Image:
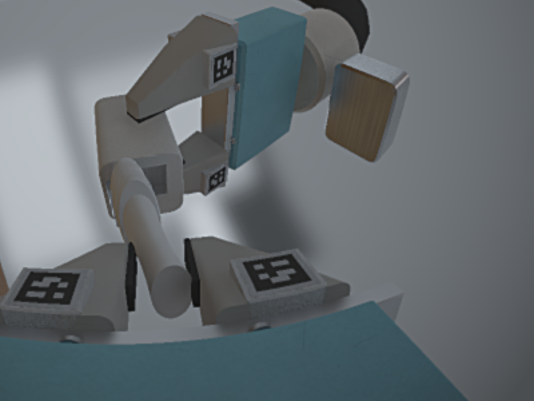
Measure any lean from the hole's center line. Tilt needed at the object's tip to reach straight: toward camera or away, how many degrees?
Toward, 12°
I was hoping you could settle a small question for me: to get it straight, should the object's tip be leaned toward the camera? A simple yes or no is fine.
Yes
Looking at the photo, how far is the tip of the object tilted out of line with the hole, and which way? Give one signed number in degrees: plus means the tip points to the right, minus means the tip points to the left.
-8°
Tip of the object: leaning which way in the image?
Left
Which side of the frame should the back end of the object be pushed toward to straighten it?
Left
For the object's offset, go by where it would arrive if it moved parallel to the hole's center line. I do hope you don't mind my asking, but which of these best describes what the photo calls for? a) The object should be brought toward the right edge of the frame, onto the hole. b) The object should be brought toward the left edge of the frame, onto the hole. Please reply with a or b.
a
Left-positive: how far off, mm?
7.6 mm
